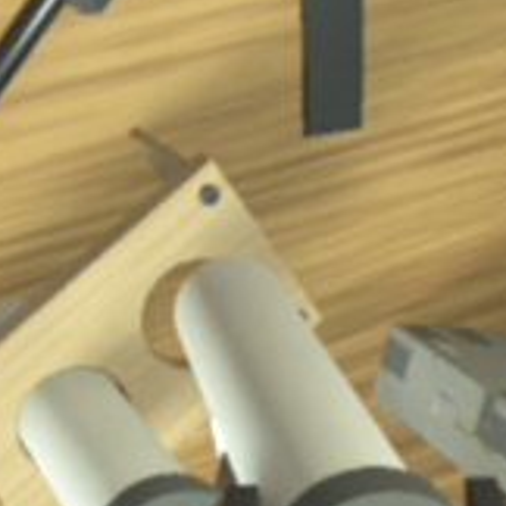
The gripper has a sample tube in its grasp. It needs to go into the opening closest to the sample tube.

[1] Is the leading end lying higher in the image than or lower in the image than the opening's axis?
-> higher
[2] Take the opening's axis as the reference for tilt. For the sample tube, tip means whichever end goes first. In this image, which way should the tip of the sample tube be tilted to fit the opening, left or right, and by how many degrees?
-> Left, 13 degrees
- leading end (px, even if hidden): [230, 310]
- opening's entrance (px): [198, 316]
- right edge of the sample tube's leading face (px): [279, 305]
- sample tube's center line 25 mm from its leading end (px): [251, 349]
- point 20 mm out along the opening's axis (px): [230, 346]
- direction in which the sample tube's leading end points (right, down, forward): [-0.23, -0.48, 0.85]
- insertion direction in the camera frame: [-0.44, -0.47, 0.76]
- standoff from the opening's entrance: 15.7 mm
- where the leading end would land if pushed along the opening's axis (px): [204, 288]
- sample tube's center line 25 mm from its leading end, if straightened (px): [276, 350]
